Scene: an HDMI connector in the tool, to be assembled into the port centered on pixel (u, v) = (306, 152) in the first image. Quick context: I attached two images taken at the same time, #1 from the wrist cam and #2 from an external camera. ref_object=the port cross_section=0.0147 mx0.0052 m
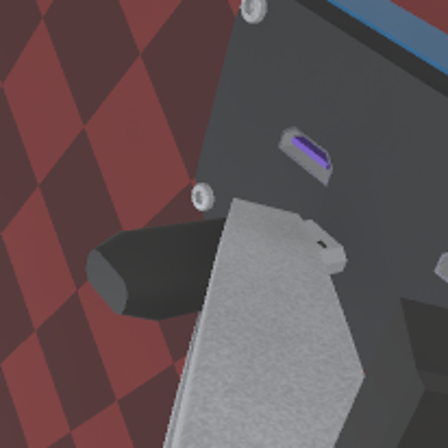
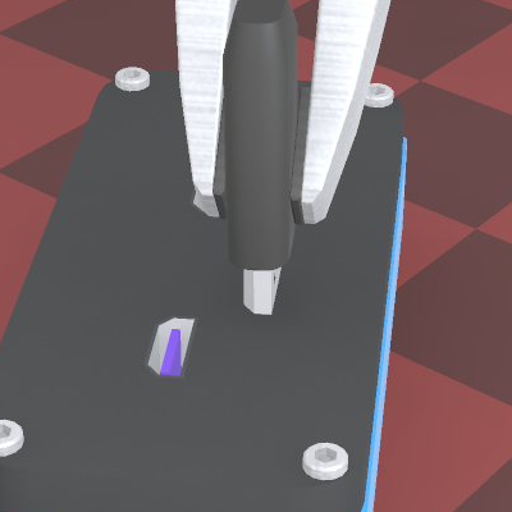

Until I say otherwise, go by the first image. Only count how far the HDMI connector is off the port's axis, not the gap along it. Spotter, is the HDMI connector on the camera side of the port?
Yes
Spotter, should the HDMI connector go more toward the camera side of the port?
No
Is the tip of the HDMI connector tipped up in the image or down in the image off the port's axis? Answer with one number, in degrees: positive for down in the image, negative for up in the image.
1
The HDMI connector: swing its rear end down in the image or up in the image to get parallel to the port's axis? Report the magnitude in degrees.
Down, 1°
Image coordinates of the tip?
(324, 242)
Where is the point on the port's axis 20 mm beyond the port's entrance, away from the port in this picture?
(228, 160)
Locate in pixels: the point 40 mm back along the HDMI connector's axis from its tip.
(153, 272)
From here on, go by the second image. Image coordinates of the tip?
(262, 289)
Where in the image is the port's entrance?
(170, 346)
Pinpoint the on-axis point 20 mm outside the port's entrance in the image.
(167, 234)
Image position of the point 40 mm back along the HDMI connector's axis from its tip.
(260, 60)
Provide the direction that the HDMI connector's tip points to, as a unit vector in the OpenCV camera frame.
[-0.03, 0.82, 0.58]
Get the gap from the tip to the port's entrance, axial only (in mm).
2.1 mm
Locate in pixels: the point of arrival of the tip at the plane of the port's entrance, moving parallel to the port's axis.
(262, 300)
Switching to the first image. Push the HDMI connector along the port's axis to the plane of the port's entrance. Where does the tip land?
(331, 240)
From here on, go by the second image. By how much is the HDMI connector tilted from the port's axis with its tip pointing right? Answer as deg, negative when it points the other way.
1
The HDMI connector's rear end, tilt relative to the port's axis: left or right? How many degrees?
Left, 1°
